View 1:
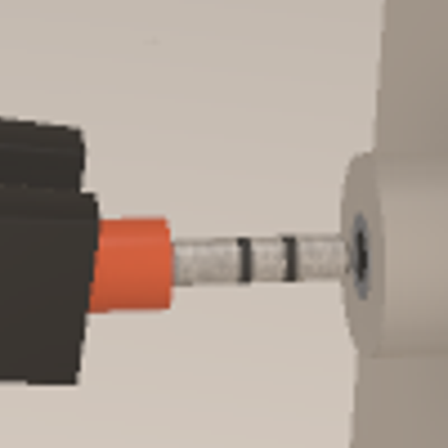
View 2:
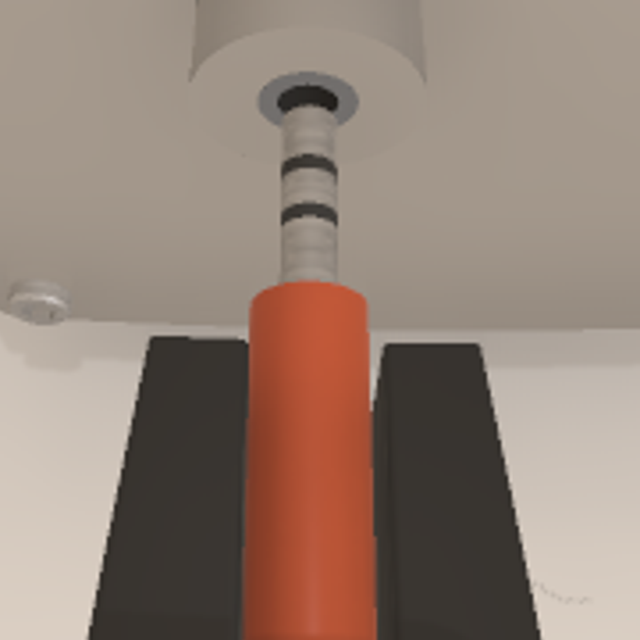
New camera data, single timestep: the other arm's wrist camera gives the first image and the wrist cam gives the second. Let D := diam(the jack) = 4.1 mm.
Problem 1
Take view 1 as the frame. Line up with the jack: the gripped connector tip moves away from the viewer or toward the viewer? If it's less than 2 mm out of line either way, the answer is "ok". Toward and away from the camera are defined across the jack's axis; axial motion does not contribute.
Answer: ok

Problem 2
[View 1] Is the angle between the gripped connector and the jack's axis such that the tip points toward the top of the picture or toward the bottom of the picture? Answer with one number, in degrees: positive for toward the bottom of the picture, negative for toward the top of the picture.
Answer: 0

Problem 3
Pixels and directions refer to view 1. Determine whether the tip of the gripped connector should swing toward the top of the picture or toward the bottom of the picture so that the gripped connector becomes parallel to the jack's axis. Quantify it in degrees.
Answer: 0°

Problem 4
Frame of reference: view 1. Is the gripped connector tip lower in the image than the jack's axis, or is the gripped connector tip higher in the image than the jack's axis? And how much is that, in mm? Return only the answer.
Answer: 0.0 mm
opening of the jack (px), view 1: (361,256)
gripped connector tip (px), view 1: (347,256)
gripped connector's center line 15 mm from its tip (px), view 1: (153,263)
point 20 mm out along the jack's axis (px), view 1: (101,265)
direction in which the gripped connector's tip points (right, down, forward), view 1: [0.98, -0.04, 0.18]
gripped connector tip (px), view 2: (309,115)
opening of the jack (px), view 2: (307,102)
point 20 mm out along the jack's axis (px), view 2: (306,385)
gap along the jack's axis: 1.1 mm
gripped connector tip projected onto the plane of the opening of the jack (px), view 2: (309,102)
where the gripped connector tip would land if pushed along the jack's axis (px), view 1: (361,256)
